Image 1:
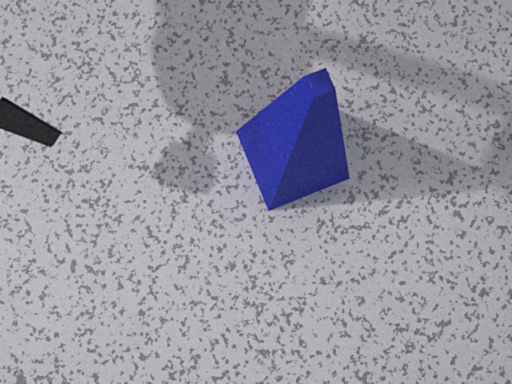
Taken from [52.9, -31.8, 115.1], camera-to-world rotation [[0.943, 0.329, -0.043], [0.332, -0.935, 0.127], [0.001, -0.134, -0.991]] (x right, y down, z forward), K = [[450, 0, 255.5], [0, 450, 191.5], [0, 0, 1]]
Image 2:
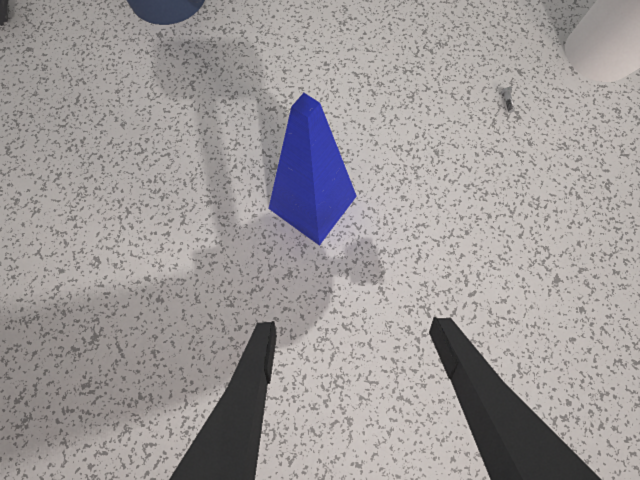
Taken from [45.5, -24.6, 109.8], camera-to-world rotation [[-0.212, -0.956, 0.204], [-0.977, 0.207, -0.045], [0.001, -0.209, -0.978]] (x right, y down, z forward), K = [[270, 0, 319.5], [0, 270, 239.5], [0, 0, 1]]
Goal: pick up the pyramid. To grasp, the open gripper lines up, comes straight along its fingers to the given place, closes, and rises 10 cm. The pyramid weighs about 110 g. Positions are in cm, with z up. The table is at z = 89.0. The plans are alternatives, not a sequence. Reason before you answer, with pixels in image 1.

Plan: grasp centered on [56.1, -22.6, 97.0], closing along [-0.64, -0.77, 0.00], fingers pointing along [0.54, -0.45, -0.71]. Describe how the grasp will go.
Open fingertips: [323, 116] and [473, 28]
Their height above the table: 8.0 cm
Way in: a finger hits the pyramid at [296, 85].
Answer: A finger hits the pyramid on the way in.

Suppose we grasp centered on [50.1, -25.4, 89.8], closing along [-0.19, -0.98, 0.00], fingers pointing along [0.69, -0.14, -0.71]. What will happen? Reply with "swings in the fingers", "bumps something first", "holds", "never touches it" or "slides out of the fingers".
Open fingertips: [212, 188] and [280, 77]
Their height above the table: 0.8 cm
Way in: clear.
The fingers overlap it by 0.8 cm from their tips.
They meet a corner or a slope.
That's too steep for friction to hold.
Answer: slides out of the fingers

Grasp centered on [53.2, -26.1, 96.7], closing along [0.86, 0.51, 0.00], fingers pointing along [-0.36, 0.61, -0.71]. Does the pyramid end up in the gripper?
Open fingertips: [217, 143] and [394, 110]
Their height above the table: 7.7 cm
Way in: clear.
The fingers overlap it by 1.3 cm from their tips.
Width at the pads: 2.4 cm
Once gripped, the pads press on it about 15° from head-on.
Weight: about 110 g
Center of mass: [297, 140]
The pads can hold that.
Answer: Yes.

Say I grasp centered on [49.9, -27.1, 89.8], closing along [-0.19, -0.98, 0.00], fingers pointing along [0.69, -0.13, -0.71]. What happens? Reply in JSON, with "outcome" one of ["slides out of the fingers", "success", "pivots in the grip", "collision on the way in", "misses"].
Open fingertips: [199, 214] and [267, 102]
Their height above the table: 0.8 cm
Way in: clear.
The fingers overlap it by 1.0 cm from their tips.
They meet a corner or a slope.
That's too steep for friction to hold.
Answer: {"outcome": "slides out of the fingers"}
